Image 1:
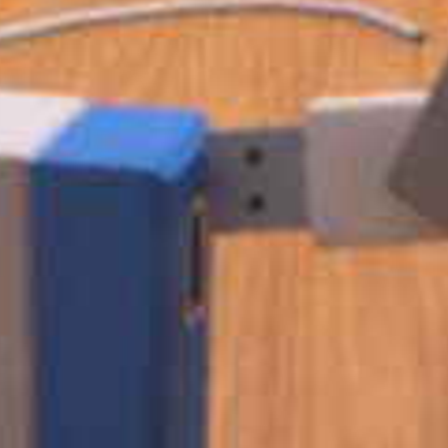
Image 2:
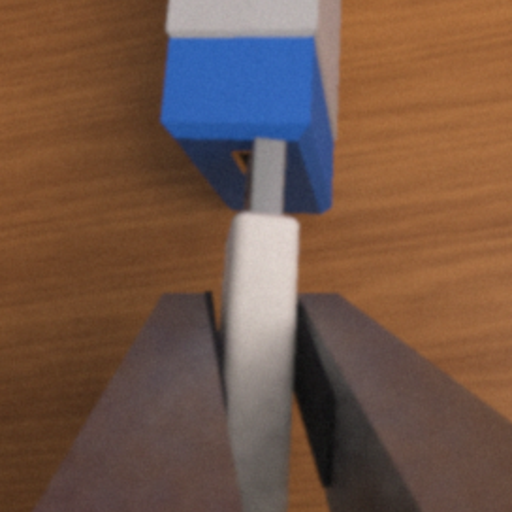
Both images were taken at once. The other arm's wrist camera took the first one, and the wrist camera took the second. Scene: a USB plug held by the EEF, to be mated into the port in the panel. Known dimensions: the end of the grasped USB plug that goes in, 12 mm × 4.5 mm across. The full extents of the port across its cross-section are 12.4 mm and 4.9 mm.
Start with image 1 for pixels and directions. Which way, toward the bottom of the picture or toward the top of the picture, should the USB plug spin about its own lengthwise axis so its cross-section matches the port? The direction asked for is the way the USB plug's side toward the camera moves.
down
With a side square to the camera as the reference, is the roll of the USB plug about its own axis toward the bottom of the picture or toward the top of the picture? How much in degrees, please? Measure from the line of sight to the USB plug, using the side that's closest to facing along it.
2.5° down
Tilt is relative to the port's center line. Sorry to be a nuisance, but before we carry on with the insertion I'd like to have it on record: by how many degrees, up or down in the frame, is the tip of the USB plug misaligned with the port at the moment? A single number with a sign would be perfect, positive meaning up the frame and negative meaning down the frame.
-7.8°
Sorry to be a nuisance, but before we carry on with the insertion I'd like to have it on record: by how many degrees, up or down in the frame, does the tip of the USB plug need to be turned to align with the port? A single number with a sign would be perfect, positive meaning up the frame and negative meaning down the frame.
+7.8°
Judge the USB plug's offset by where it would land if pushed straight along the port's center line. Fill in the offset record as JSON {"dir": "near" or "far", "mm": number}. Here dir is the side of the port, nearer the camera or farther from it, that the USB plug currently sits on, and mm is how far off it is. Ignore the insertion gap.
{"dir": "near", "mm": 0.9}
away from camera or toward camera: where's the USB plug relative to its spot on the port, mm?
toward camera, 0.9 mm
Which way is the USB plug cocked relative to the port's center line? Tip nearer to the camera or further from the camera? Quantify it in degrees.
1.5° further
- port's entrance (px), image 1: [195, 261]
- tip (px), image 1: [210, 181]
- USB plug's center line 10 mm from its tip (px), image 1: [298, 176]
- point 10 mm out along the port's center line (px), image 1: [282, 269]
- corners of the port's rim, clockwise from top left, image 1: [202, 203], [200, 304], [189, 319], [190, 217]
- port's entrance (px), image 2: [258, 163]
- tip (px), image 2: [265, 154]
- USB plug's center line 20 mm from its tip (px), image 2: [257, 286]
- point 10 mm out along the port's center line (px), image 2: [254, 225]
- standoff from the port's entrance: 1.0 mm
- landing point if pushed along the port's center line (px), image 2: [265, 148]
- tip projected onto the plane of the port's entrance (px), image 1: [202, 181]
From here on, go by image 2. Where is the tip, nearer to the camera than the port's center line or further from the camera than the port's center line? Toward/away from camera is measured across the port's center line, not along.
nearer
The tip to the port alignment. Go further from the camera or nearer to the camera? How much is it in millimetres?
9.1 mm further
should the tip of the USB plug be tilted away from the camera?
no
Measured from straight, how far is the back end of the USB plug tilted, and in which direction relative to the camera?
7.9°, toward the camera
